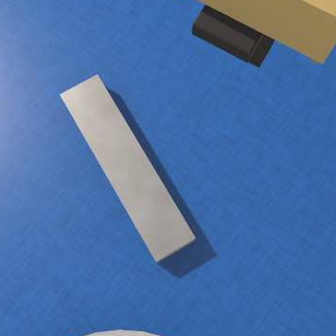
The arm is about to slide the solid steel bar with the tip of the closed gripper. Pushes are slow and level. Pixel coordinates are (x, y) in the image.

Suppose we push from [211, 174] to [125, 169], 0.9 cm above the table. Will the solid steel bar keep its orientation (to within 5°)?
No
